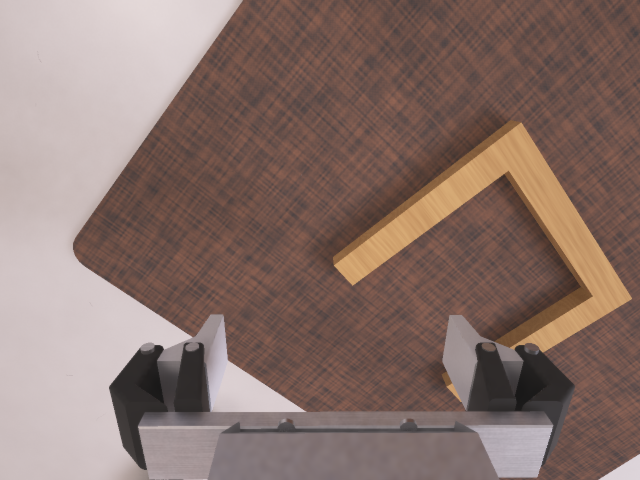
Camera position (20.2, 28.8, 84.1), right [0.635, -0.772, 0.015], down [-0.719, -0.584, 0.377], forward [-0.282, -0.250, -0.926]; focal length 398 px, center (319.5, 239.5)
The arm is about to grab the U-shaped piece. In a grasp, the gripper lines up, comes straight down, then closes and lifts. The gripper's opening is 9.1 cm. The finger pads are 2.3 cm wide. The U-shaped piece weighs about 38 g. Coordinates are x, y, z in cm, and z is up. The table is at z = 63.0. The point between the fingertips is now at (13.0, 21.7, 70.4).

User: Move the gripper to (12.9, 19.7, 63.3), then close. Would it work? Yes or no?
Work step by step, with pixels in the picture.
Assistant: Open fingertips: (277, 284) and (430, 285)
Their height above the table: 0.3 cm
Way in: clear.
The fingers overlap it by 0.9 cm from their tips.
They meet a corner or a slope.
That's too steep for friction to hold.
Answer: No
